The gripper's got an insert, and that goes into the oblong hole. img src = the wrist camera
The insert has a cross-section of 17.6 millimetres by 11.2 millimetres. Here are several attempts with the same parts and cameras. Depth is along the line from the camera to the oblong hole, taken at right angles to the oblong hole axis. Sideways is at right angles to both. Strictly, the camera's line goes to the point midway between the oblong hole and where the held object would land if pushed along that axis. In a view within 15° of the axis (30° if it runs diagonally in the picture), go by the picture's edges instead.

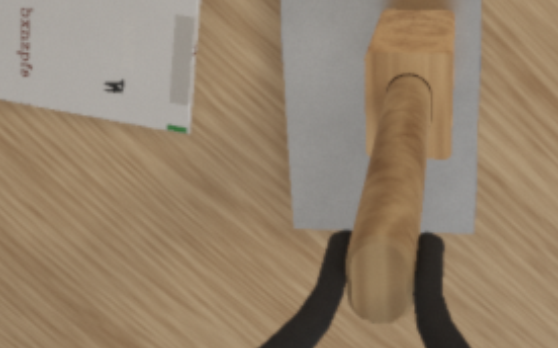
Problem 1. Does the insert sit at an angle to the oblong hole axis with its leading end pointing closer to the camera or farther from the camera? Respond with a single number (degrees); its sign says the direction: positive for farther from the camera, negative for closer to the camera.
0
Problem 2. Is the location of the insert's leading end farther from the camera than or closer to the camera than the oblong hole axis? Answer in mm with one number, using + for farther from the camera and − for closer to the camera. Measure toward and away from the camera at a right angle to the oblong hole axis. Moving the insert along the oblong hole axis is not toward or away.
0.0
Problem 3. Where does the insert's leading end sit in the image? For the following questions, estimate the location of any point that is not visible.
(408, 107)

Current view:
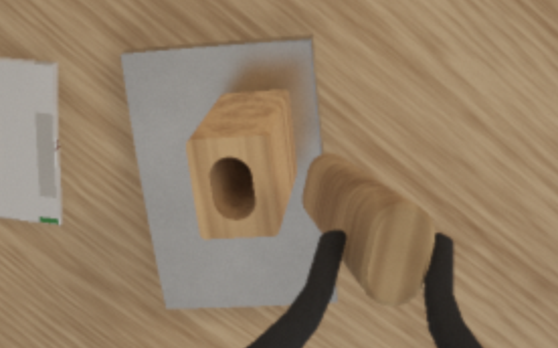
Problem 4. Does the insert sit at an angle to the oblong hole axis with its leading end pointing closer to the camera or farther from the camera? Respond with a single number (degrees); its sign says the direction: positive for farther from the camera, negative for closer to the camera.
18
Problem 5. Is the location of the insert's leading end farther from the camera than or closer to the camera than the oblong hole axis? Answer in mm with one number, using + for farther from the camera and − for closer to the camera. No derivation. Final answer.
-10.8
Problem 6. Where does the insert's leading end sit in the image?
(325, 186)

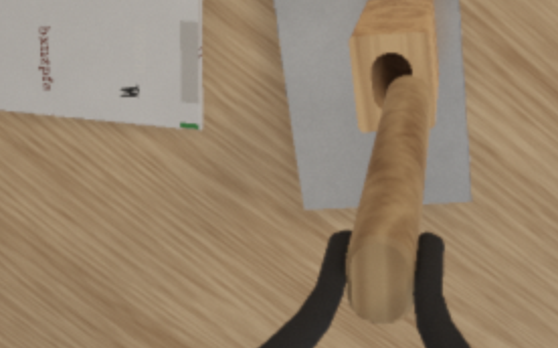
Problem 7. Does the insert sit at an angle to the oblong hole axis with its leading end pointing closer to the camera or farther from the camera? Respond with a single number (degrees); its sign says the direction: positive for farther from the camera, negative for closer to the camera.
0
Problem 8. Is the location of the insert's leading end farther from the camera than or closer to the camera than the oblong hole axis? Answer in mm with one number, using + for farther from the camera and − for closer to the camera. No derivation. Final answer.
-2.7
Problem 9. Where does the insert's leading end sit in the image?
(408, 107)

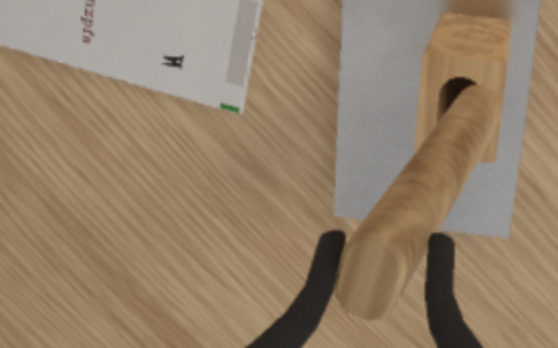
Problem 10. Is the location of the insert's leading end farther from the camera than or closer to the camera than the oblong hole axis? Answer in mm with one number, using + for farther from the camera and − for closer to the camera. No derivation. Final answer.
-2.4
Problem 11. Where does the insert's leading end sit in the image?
(476, 116)

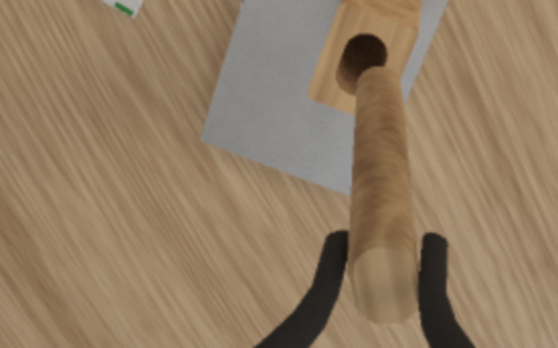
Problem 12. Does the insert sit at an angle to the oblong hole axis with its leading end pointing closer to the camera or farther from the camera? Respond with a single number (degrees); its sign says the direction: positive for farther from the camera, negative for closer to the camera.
-1
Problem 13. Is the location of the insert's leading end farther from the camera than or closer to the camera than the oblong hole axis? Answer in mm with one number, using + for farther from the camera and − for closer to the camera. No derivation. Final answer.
3.0
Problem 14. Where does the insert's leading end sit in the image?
(380, 97)

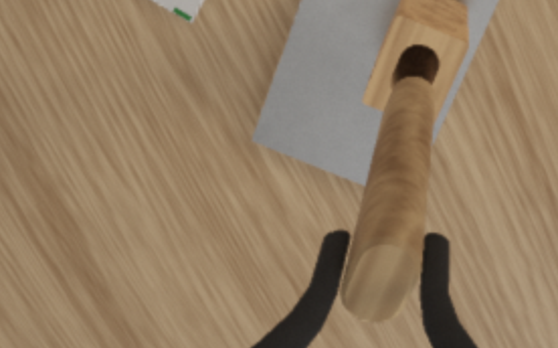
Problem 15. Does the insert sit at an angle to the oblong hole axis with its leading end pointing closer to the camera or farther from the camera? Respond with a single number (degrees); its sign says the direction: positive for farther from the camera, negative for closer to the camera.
0
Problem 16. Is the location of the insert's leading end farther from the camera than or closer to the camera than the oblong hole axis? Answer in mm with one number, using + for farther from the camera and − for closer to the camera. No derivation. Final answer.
-0.2
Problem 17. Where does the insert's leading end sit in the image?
(408, 107)

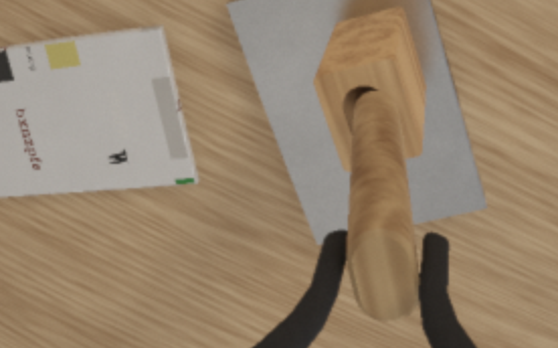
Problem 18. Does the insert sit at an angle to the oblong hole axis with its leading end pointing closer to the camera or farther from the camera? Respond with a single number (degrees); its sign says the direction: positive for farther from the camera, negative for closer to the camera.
8
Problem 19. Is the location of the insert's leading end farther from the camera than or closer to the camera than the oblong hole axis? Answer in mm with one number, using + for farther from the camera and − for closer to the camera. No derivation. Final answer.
-1.3
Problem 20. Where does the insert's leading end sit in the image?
(378, 122)

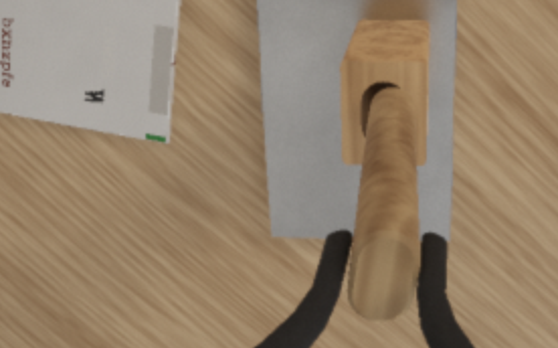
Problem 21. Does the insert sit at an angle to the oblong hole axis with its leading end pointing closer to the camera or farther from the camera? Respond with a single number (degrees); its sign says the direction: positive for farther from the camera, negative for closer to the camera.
2
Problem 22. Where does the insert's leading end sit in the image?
(390, 119)
